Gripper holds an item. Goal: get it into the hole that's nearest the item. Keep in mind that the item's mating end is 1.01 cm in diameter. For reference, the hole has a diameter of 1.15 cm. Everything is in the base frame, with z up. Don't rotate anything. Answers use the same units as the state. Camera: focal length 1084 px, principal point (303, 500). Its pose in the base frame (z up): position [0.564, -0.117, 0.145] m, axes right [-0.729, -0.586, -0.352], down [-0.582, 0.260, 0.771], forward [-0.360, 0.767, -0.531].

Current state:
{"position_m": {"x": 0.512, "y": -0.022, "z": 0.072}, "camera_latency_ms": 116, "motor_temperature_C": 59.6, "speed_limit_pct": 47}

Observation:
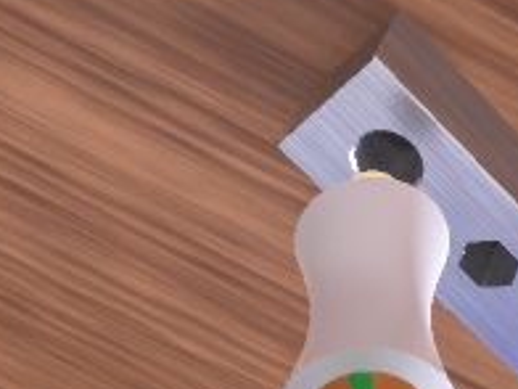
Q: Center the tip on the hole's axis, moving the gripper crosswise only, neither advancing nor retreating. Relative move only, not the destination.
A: {"x": -0.001, "y": 0.003, "z": 0.000}
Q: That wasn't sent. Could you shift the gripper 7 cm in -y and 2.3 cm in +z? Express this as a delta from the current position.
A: {"x": 0.000, "y": -0.070, "z": 0.023}
